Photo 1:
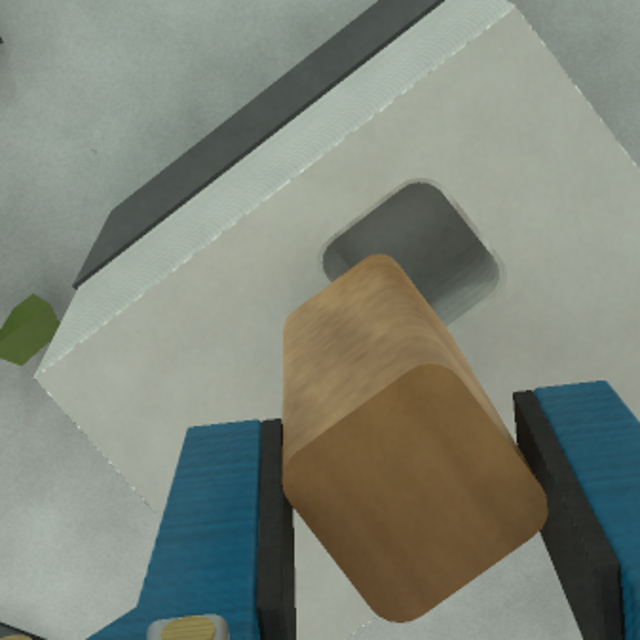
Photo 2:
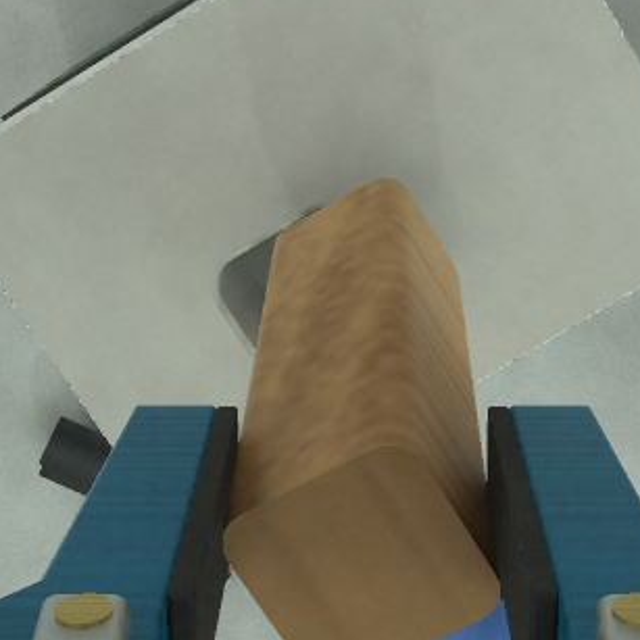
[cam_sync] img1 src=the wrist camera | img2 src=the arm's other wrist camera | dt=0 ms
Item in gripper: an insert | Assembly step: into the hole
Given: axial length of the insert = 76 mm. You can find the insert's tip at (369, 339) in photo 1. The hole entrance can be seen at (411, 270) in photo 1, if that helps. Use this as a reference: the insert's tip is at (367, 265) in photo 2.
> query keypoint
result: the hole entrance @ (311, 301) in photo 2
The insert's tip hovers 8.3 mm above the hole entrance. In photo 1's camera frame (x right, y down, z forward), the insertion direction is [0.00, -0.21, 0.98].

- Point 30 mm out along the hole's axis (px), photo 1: (432, 329)
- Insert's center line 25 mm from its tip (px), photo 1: (380, 376)
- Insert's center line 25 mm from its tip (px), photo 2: (365, 340)
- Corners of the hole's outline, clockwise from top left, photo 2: (204, 277), (336, 198), (418, 325), (287, 402)
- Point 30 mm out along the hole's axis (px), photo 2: (304, 368)
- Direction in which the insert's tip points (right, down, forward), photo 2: [0.01, -0.31, 0.95]
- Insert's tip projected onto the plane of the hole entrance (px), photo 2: (367, 250)
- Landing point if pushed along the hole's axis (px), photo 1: (366, 322)
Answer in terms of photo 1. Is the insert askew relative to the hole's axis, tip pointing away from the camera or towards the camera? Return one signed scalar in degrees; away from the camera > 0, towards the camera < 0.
7.2
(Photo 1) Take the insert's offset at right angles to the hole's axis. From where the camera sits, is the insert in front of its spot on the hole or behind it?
behind
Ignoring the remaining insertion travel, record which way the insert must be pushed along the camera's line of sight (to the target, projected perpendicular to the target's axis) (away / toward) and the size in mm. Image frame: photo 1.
Toward, 7.0 mm
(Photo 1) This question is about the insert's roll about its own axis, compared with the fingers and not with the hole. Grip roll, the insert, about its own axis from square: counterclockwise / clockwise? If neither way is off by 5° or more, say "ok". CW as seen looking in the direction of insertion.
Counterclockwise
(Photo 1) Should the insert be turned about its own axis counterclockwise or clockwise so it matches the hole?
Counterclockwise
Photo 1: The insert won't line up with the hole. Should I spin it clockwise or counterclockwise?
Spin it 1.8° counterclockwise.
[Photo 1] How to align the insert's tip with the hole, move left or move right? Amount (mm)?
Right, 9.8 mm
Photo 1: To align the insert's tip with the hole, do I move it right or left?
Right
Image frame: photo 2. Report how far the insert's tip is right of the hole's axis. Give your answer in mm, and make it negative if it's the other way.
8.2
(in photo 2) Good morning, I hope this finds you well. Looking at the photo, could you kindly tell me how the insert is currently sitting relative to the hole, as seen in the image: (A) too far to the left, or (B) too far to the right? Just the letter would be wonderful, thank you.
B
